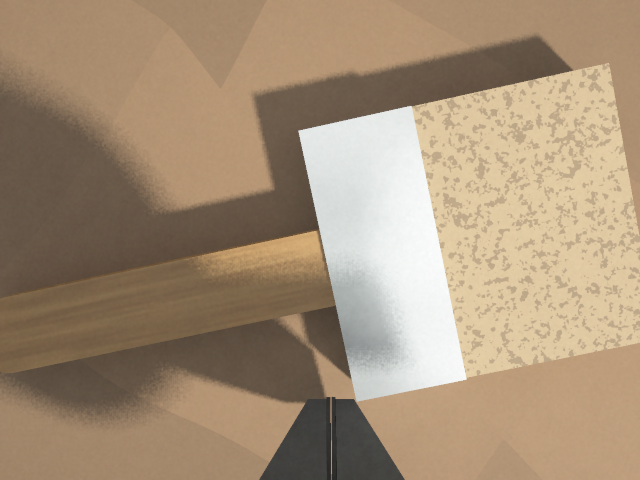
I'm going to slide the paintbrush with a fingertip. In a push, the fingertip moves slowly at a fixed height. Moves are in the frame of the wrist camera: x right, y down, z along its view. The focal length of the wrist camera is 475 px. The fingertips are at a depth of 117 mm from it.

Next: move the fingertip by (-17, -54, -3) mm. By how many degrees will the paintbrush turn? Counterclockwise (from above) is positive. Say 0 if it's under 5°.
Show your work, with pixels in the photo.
The push goes from (331, 414) to (258, 194).
In the photo, it goes mostly up.
The center of mass is at (371, 255).
The push's line passes left of the center of mass.
Pushing up, left of the center of mass, turns it clockwise.
Answer: -25
